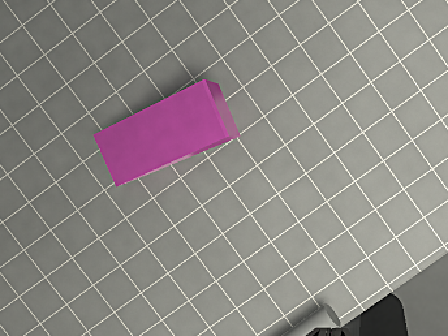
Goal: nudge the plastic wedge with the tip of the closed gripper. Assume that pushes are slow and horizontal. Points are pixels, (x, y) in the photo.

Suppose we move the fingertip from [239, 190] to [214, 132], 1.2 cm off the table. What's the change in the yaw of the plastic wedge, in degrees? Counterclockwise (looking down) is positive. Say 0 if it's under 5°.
18
